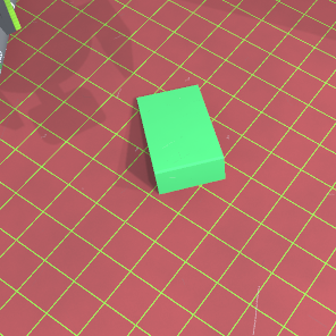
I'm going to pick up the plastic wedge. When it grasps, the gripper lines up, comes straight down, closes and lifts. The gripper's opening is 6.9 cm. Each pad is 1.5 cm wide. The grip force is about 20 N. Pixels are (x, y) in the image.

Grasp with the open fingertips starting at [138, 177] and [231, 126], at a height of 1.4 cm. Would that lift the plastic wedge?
Yes.
